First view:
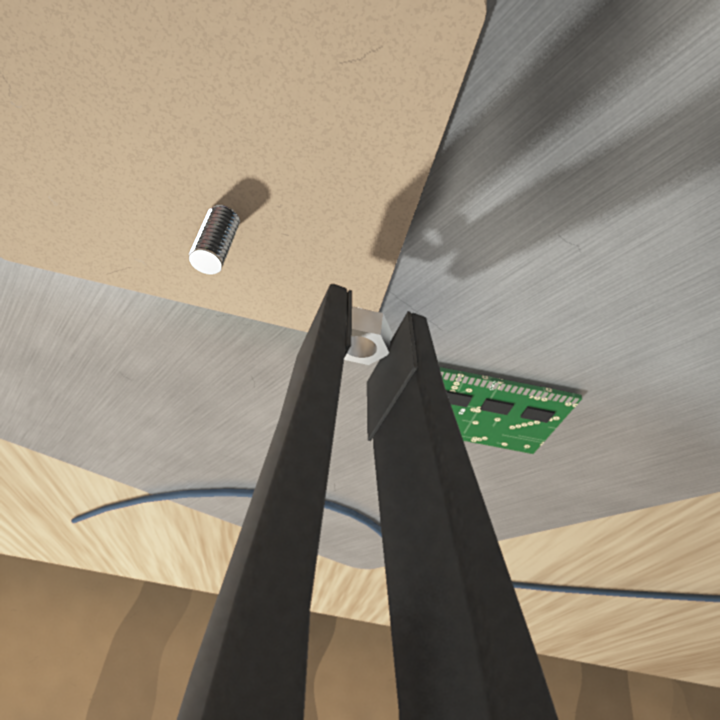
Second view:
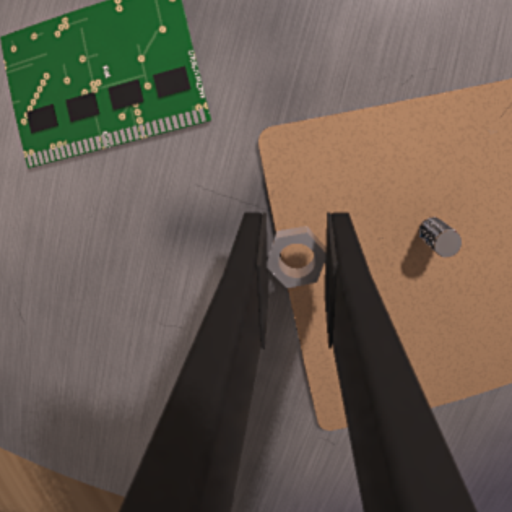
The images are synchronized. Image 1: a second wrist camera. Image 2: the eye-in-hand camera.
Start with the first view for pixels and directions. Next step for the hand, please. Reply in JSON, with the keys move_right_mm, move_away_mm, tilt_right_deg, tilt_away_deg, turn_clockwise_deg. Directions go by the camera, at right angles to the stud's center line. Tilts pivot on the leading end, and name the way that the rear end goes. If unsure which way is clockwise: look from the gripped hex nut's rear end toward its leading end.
{"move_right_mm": -39.3, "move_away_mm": -3.7, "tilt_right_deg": -1, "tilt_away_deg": 0, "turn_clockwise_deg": 0}
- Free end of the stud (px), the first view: [205, 262]
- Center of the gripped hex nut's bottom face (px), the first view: [362, 325]
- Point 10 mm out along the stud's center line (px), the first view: [192, 294]
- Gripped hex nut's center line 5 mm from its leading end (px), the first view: [360, 341]
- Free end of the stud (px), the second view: [448, 244]
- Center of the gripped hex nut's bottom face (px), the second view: [296, 252]
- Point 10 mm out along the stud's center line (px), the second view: [461, 255]
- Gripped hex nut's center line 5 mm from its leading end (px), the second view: [296, 258]
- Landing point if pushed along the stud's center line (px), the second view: [296, 250]
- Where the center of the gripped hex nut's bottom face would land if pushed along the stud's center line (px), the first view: [363, 321]
